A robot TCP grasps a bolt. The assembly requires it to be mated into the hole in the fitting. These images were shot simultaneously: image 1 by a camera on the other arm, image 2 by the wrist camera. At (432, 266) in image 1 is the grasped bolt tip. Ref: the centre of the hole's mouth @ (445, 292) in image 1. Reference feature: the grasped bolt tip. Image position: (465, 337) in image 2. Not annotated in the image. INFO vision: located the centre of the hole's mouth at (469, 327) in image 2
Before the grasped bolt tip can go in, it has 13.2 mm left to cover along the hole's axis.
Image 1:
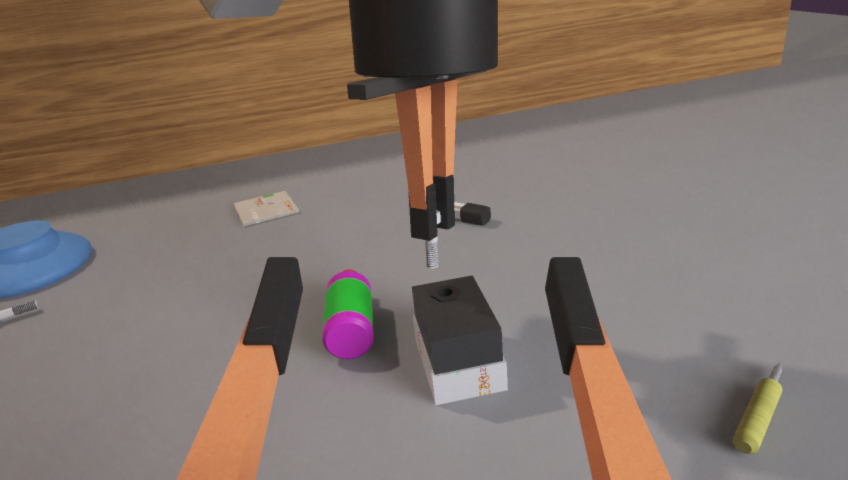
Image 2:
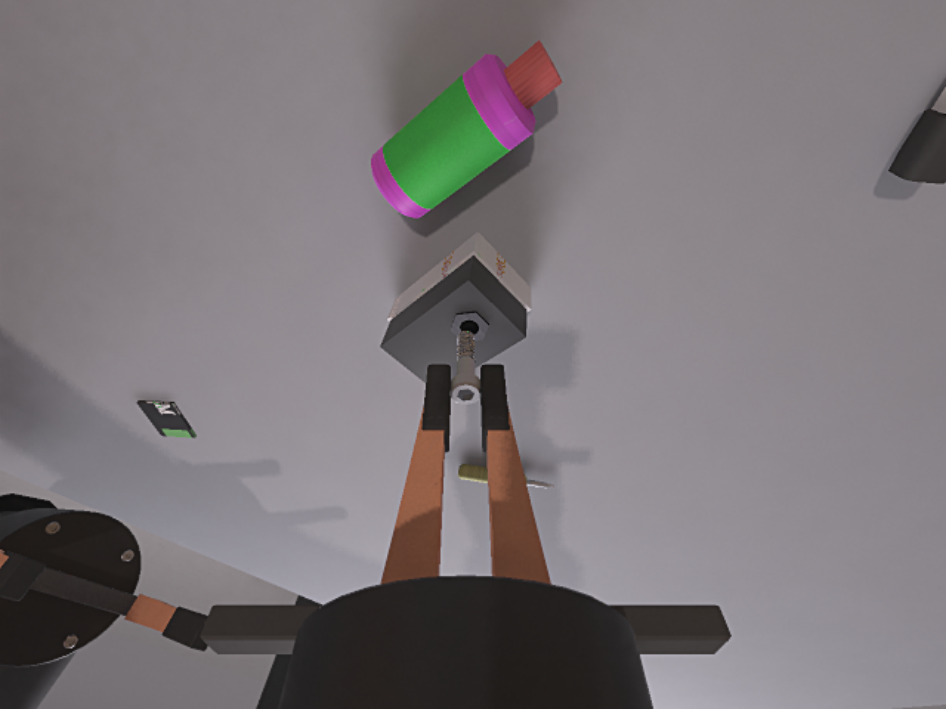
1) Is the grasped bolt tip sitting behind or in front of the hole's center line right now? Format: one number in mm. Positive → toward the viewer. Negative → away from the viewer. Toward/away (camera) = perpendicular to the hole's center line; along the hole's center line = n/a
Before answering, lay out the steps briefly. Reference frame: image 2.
Image 2: leading end at (465, 337), hole at (469, 327)
Image 1: leading end at (432, 266), hole at (445, 292)
Let g be the gap along the axis, d the offset away from image 2's camera, and s the offset to the right in image 2
s ≈ -0.7 mm
In image 2 it looks 3.3 mm out along the axis: 0.61 g + 0.79 d = 3.3
In image 1 it looks 13.1 mm out along the axis: 0.85 g - 0.35 d + 0.4 s = 13.1
Solving: g = 13.2 mm, d = -6.1 mm
Answer: 6.1
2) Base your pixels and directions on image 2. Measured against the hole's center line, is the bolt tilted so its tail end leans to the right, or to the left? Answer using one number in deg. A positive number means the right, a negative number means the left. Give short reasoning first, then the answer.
Leading end at (465, 337)
20 mm back along its center line: (465, 377)
If it were straight, that would be at (458, 377)
The difference has a component of 7.2 px to the right
At about 3.26 px/mm, that's 7.2 / 3.26 = 2.2 mm
Its tail end leans asin(2.2 / 20) = 6° that way, so its leading end points to the left
Answer: 6
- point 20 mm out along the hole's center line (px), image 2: (463, 363)
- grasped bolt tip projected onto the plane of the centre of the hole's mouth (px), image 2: (469, 314)
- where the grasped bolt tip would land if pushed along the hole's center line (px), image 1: (435, 289)
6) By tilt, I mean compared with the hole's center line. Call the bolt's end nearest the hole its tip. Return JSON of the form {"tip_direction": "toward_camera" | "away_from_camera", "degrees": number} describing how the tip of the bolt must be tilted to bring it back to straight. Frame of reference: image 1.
{"tip_direction": "away_from_camera", "degrees": 6}
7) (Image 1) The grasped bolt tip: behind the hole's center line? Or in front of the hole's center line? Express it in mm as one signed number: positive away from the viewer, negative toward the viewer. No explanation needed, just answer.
3.5
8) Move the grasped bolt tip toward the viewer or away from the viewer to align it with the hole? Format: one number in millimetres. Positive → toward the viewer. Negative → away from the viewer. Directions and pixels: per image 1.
3.5
